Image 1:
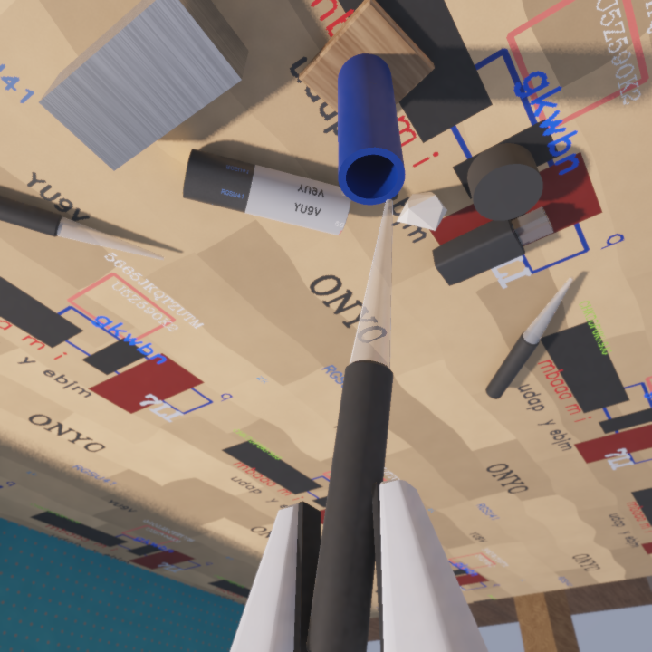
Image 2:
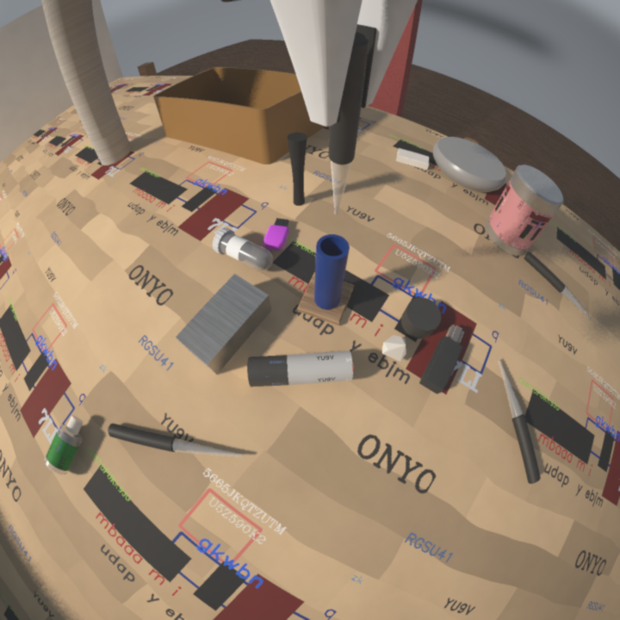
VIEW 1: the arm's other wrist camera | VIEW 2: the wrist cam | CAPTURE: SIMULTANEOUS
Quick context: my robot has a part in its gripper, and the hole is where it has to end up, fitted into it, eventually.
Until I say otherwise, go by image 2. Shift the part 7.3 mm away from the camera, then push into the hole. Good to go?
Not yet. That move goes the wrong way. Tilt the part's tail end 15.8° away from the camera, pivoting on its tip. Shift the part 7.3 mm towards the camera. Then slide it straight in.
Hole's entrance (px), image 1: (371, 177)
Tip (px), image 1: (389, 201)
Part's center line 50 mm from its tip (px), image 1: (369, 372)
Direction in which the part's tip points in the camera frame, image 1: [0.14, -0.88, 0.45]
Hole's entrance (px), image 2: (332, 246)
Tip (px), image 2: (336, 213)
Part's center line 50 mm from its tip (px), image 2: (341, 155)
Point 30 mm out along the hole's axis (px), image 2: (336, 210)
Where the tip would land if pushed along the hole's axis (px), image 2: (333, 237)
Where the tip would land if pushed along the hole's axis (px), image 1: (385, 158)
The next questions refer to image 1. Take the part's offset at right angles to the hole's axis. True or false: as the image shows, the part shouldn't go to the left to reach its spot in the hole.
False
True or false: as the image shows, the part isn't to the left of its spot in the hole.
True
